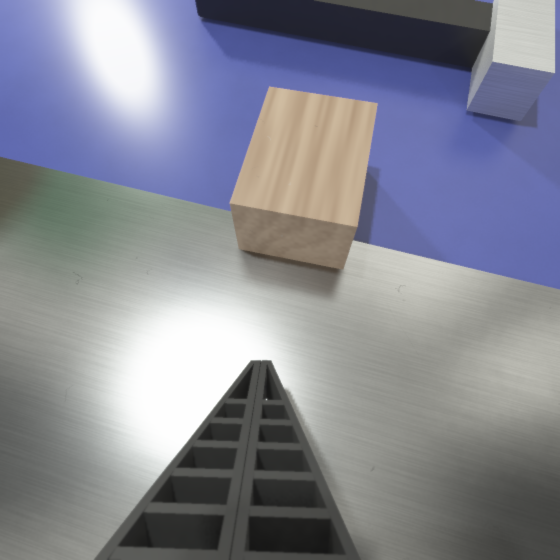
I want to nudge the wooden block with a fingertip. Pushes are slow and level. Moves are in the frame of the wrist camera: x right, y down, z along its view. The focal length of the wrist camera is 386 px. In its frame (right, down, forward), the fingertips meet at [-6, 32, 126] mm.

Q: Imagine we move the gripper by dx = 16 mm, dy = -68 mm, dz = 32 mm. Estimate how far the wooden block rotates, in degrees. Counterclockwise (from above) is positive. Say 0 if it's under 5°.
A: 0

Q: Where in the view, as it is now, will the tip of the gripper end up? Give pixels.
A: [303, 190]

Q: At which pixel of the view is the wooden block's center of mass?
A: [306, 178]

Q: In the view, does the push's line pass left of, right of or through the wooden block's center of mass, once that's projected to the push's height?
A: Through it
